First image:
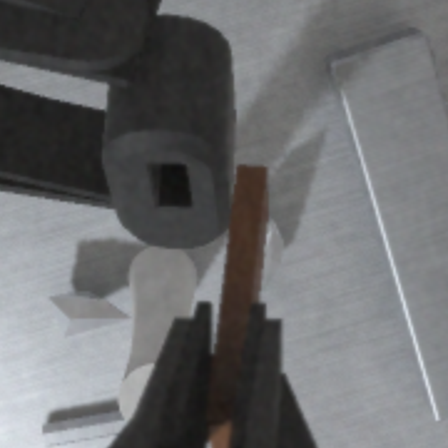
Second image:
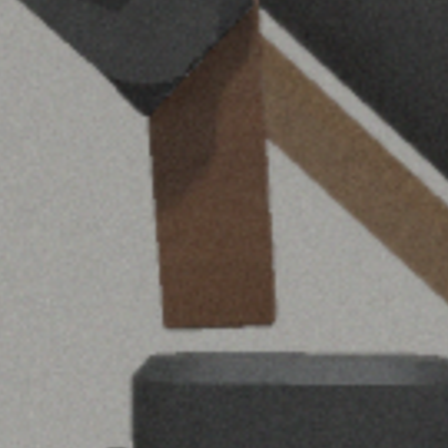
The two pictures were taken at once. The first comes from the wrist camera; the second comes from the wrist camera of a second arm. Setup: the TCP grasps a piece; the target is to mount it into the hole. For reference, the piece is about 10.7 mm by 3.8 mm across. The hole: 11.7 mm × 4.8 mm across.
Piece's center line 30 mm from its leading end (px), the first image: (228, 401)
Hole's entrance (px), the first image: (171, 188)
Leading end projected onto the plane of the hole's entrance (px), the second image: (221, 348)
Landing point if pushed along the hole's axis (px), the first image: (254, 173)
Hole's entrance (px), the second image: (254, 355)

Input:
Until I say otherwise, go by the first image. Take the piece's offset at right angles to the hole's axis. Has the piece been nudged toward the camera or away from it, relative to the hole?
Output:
Toward it

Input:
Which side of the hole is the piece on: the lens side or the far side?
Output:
the lens side

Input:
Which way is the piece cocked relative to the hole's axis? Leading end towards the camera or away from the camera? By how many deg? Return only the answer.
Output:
Away, 2.4 degrees
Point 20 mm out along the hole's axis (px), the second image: (253, 126)
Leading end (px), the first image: (253, 186)

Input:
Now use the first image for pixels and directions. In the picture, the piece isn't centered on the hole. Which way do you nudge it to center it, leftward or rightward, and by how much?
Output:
Leftward, 10.6 mm

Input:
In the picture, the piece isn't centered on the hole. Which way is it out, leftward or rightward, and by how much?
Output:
Rightward, 10.6 mm
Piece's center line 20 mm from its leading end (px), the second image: (206, 111)

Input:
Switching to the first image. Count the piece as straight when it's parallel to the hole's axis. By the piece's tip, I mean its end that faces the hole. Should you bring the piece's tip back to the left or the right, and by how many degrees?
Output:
The left, 4.1°

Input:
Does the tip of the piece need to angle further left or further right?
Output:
Further left
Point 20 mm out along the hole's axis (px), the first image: (163, 326)
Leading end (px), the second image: (221, 326)

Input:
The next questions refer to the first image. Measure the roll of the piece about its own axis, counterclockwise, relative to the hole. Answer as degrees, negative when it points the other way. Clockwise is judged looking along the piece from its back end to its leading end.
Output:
0.9
